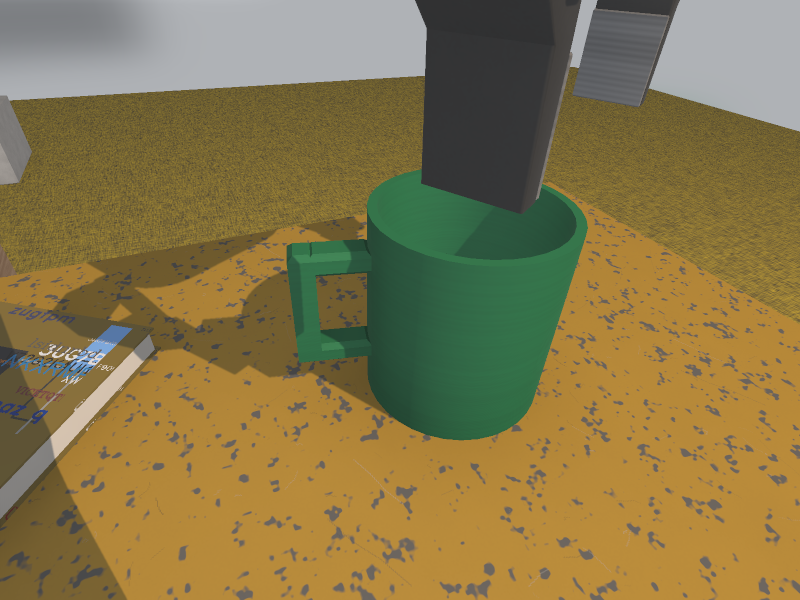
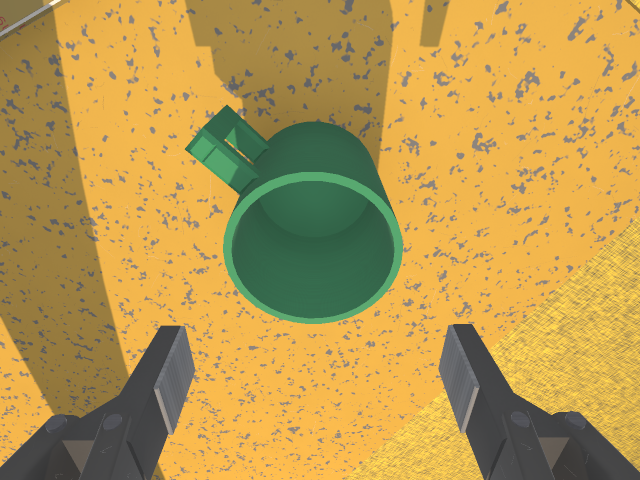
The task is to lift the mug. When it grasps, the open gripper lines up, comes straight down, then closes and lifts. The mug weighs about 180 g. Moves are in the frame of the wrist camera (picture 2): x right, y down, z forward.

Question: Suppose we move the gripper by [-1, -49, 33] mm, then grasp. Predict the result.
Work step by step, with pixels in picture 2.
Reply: Open fingertips: [212, 222] and [417, 222]
Their height above the table: 55 mm
Way in: clear.
The fingers overlap it by 24 mm from their tips.
Width at the pads: 73 mm
Once gripped, the pads press on it head-on.
Weight: about 180 g
Center of mass: [305, 201], 4 mm horizontally from the middle of where it's gripped
The pads can hold that.
Answer: It's held firmly, and lifts cleanly.
